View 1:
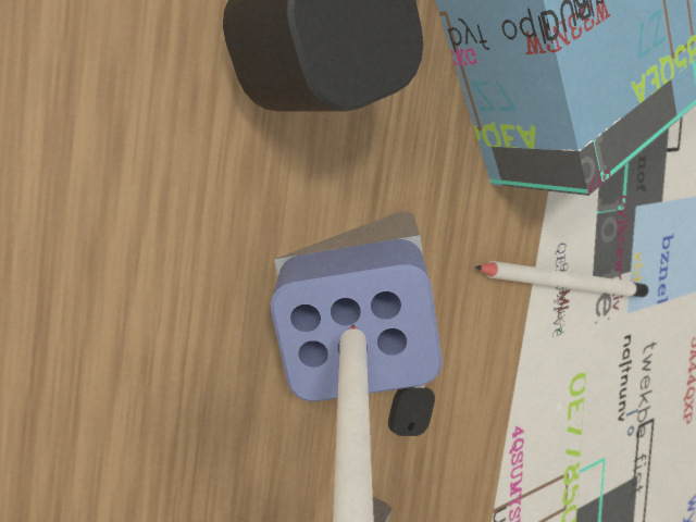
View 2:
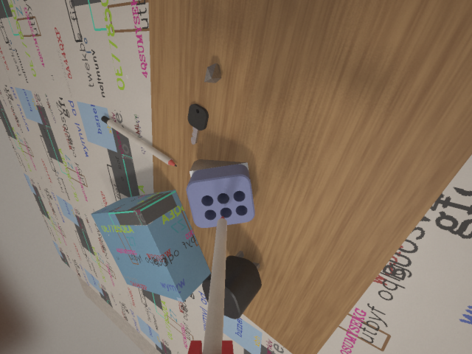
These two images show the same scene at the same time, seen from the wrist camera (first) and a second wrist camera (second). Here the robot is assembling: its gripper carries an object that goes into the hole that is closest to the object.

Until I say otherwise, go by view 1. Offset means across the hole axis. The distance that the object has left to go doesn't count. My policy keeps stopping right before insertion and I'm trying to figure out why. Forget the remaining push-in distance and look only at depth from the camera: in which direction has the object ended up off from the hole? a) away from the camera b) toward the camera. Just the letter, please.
a
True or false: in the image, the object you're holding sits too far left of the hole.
False
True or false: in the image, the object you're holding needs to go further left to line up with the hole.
True
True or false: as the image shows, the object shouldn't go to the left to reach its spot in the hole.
False
